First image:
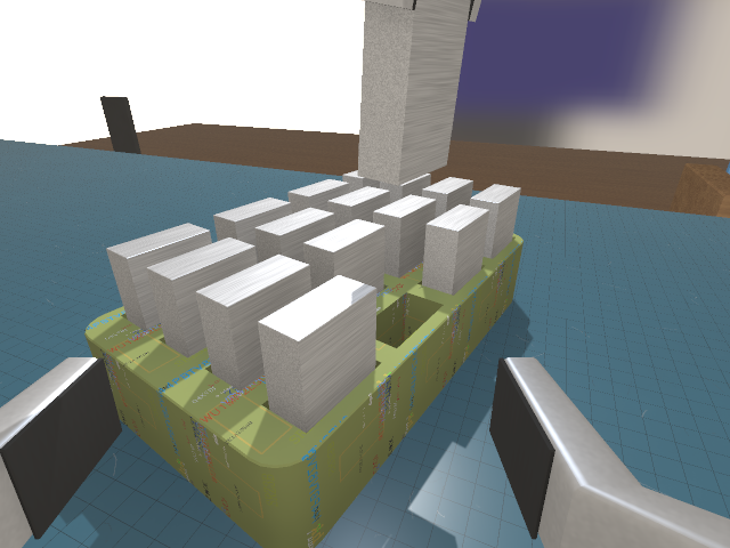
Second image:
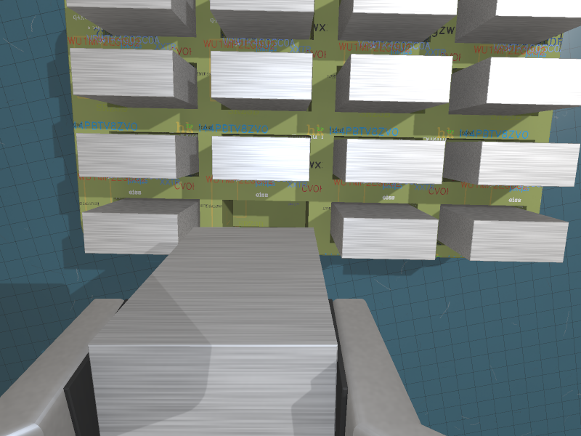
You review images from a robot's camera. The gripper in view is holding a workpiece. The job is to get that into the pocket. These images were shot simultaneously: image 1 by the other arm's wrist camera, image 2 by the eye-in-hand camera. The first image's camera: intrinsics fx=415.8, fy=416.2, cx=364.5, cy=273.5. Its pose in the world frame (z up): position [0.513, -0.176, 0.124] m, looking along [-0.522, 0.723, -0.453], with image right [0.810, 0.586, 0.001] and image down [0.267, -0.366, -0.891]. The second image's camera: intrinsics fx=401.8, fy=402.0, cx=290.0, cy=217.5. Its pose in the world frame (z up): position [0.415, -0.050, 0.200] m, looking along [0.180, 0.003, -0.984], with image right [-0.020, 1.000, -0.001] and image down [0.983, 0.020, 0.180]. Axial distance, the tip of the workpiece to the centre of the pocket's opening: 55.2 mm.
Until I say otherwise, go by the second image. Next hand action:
Tilt the workpiece's tail end 3.5 degrees up in the image, pivoting on its tip. Move the workpiece 1.9 mm down in the image. Then guide it straight in.
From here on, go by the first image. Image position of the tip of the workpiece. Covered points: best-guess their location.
(404, 170)
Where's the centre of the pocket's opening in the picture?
(402, 317)
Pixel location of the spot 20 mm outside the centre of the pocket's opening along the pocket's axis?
(404, 270)
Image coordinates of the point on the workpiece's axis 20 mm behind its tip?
(411, 104)
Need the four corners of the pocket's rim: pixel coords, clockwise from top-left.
(356, 331), (406, 292), (443, 304), (396, 348)
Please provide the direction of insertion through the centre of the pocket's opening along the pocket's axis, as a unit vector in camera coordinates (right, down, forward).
[0.00, 0.89, 0.45]
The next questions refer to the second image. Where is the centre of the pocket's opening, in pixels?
(265, 221)
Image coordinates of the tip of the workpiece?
(254, 252)
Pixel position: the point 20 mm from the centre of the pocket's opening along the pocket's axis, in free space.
(261, 231)
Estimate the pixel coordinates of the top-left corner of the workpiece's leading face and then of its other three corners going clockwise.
(193, 227), (313, 227), (312, 276), (196, 276)
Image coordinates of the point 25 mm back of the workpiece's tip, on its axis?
(243, 289)
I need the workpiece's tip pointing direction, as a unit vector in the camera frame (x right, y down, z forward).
[0.00, -0.24, 0.97]
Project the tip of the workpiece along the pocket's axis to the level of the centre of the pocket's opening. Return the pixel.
(266, 216)
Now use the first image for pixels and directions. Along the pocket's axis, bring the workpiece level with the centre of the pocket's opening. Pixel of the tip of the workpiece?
(398, 315)
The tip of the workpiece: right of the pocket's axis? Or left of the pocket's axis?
Left
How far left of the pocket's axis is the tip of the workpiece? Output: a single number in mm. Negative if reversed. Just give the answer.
1.5
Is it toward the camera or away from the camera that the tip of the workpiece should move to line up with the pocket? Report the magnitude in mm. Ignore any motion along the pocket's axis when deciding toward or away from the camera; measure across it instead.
Toward, 1.2 mm
